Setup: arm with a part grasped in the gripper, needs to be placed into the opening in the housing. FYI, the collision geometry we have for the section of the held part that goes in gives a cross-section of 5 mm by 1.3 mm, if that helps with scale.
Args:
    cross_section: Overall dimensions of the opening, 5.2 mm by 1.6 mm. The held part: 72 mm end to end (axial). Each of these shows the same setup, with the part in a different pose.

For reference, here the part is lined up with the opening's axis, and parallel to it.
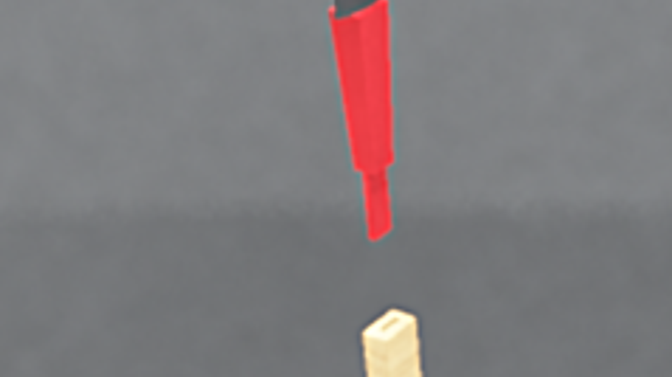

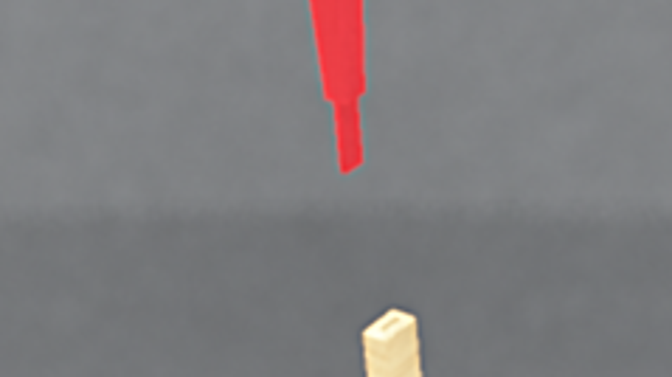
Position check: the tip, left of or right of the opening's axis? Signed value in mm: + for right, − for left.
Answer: -3.9
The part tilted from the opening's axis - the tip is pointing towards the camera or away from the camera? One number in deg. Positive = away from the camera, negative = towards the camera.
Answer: 1
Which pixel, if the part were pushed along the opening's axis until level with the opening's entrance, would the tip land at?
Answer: (368, 326)

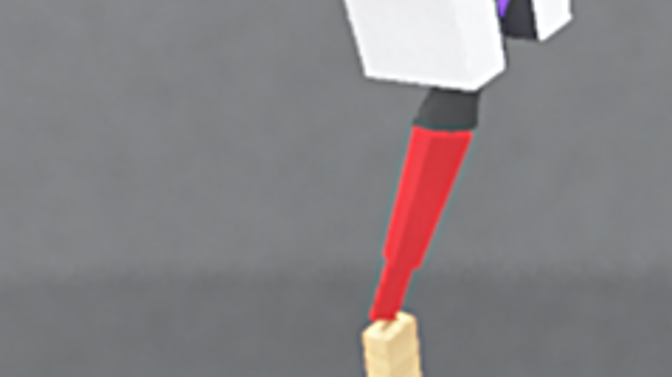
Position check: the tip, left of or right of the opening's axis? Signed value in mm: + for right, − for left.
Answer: -1.1
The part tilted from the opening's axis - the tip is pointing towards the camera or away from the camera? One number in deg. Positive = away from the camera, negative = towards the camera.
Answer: 7
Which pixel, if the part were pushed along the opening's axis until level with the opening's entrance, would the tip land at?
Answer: (383, 329)

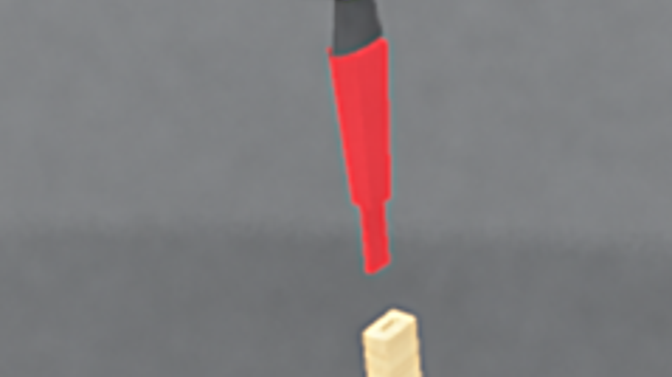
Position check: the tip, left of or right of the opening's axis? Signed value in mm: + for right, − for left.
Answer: -1.1
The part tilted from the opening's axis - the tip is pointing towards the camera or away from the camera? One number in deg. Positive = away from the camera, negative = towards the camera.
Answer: 0
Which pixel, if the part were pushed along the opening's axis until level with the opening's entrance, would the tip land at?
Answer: (383, 322)

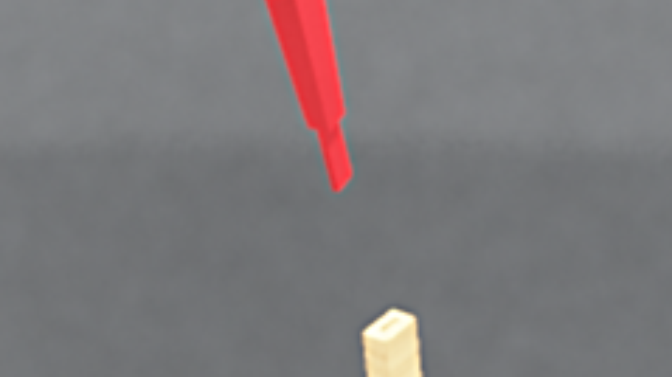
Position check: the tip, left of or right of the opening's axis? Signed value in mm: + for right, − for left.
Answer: -5.9
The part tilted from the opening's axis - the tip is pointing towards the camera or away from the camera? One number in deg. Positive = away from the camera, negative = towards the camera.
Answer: 9
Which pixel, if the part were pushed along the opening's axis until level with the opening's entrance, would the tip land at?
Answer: (356, 312)

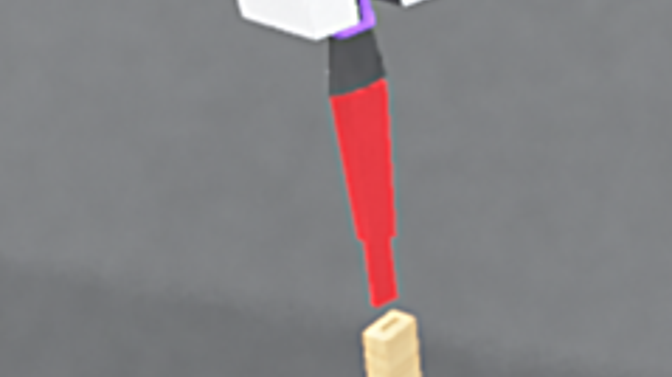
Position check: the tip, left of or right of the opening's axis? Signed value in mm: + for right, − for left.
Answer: -0.4
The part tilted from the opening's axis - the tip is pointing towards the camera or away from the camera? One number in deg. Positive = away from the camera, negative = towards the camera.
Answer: -1
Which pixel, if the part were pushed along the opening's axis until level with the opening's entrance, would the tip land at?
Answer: (386, 320)

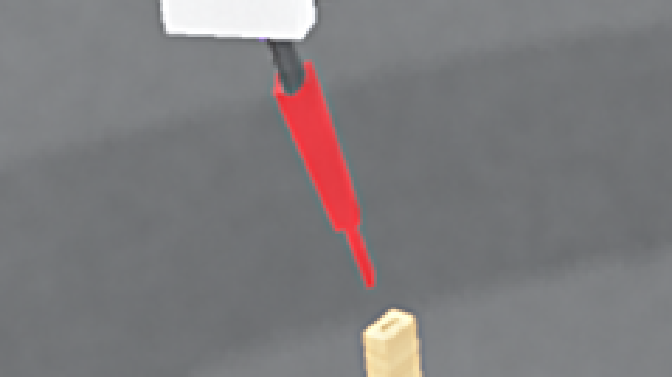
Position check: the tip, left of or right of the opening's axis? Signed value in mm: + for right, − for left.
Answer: -2.6
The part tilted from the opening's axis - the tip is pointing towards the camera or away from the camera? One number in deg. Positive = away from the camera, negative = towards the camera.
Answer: 3
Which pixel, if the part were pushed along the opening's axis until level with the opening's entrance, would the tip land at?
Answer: (374, 319)

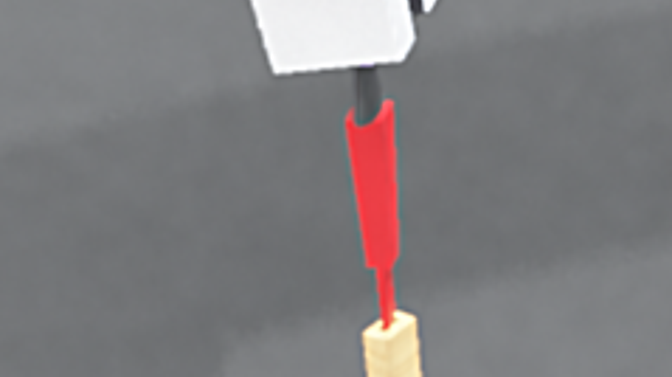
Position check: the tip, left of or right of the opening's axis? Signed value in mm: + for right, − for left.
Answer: 0.0
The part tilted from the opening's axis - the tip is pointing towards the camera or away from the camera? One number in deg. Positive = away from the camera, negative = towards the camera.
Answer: 0
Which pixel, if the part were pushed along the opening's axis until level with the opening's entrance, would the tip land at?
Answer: (389, 324)
